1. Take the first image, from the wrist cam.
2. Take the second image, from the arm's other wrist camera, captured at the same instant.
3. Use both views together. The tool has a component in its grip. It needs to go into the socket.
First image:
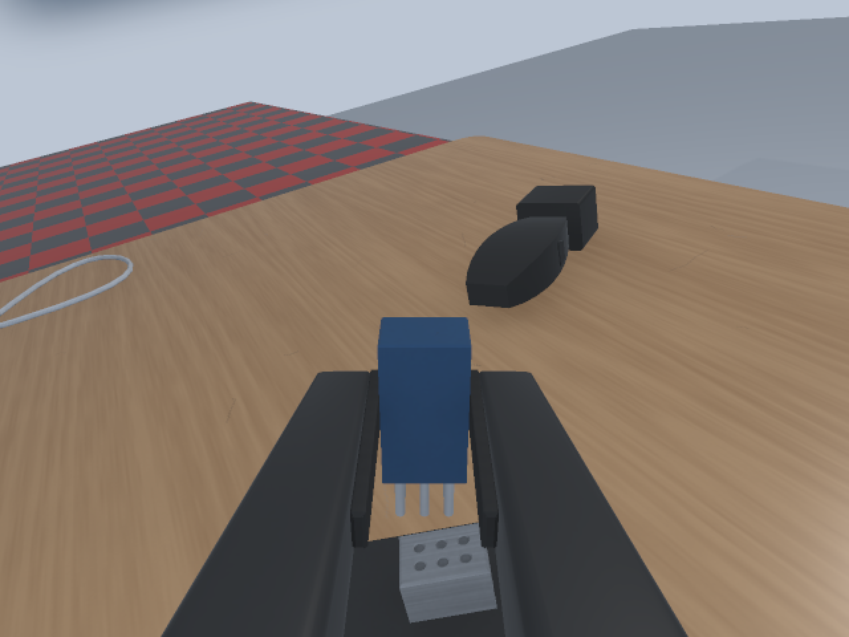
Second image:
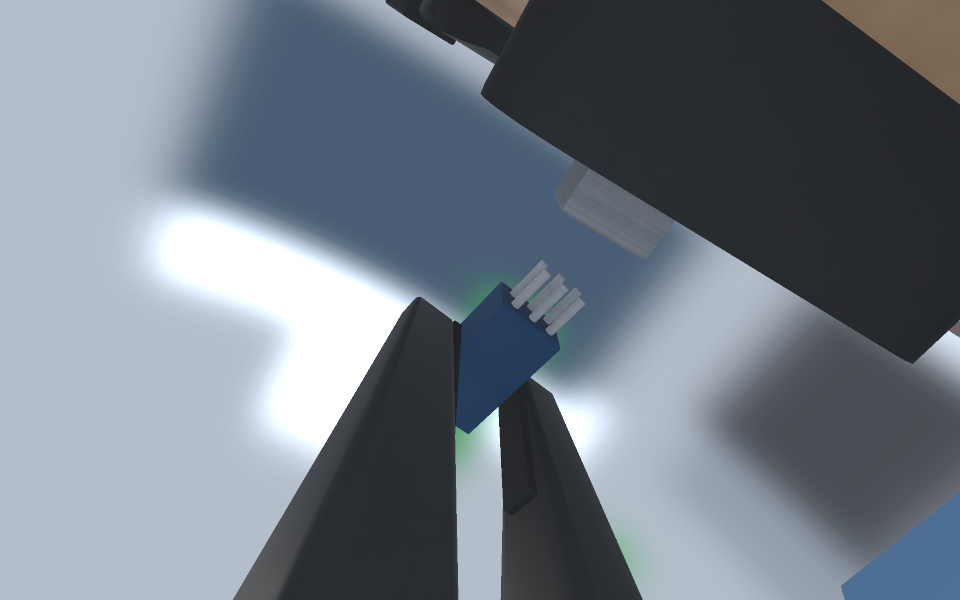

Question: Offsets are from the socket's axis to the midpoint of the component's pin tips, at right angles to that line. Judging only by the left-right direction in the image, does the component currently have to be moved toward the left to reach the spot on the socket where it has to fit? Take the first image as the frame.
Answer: No
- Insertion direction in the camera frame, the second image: [0.50, -0.79, -0.37]
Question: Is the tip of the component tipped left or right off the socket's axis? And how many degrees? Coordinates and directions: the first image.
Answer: Left, 11°
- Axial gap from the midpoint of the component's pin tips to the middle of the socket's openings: 9.5 mm
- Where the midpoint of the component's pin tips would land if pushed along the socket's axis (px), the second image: (601, 227)
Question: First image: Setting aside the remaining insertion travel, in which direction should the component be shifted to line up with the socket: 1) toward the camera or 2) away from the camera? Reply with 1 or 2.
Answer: 1
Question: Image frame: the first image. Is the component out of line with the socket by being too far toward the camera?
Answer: No
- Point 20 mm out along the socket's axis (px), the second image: (522, 334)
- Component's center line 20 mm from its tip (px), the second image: (476, 367)
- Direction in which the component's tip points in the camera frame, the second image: [0.65, -0.68, -0.34]
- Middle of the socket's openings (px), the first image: (441, 552)
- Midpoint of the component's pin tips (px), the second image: (564, 281)
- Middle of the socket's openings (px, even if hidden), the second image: (596, 225)
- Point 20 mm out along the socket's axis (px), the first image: (416, 451)
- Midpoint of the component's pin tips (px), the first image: (424, 504)
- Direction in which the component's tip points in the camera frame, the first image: [0.00, 0.89, 0.45]
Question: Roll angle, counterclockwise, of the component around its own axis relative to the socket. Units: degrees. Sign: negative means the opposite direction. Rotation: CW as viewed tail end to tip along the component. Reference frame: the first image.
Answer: -2
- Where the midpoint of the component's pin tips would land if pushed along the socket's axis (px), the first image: (436, 550)
